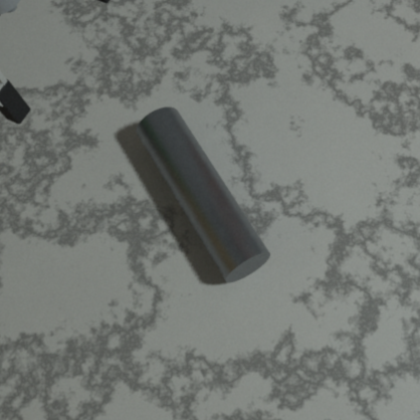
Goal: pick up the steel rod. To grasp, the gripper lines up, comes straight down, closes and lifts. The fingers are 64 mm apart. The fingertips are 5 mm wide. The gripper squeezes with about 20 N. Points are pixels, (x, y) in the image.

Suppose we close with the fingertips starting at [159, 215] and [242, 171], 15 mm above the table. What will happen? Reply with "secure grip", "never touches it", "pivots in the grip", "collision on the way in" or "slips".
secure grip
